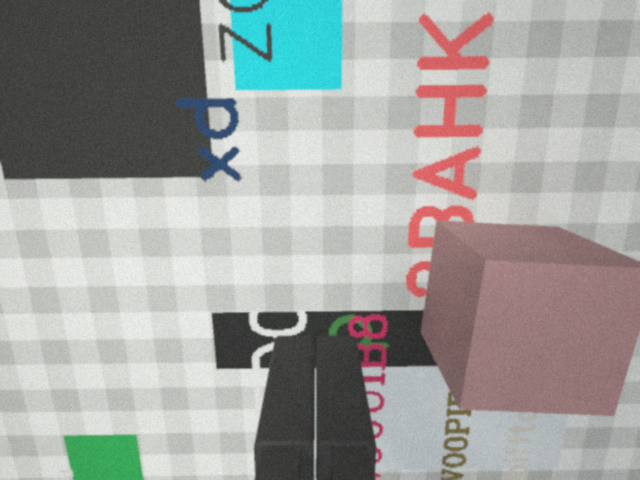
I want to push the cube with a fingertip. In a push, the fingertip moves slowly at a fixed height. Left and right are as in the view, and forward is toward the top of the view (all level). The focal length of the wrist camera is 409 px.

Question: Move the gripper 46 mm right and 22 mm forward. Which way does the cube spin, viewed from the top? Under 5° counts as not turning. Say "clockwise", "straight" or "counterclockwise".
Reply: clockwise

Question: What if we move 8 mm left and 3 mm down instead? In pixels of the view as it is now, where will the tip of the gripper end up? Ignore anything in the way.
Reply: [282, 345]

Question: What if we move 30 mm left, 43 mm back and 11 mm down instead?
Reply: [217, 458]

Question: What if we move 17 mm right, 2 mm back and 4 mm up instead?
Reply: [384, 366]

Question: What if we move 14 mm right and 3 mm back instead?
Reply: [369, 362]

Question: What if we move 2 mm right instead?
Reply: [323, 351]

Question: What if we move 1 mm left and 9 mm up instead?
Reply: [313, 371]
